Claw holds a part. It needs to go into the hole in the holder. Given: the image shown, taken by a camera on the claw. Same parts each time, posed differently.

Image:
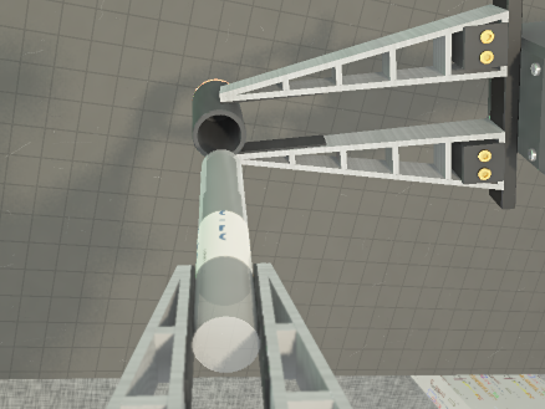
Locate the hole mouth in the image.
[219, 135]

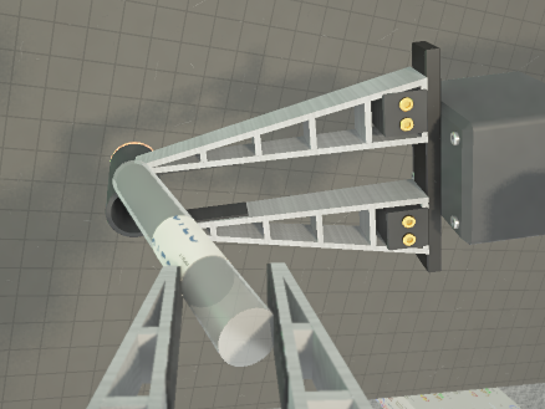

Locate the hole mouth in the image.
[134, 212]

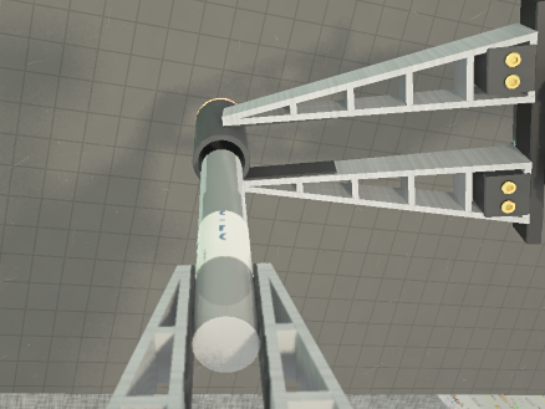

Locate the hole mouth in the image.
[221, 162]
